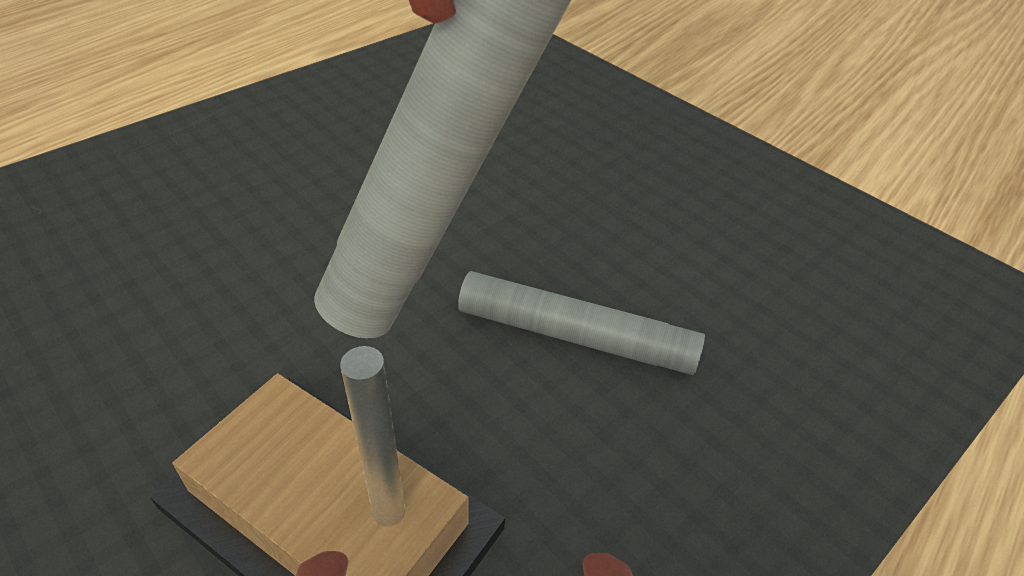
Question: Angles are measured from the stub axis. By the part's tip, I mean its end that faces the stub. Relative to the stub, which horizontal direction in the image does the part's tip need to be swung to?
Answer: Right
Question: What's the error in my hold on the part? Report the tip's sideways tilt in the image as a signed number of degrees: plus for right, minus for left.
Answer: -28°
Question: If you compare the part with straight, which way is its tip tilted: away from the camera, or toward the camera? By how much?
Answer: Toward the camera, 3 degrees
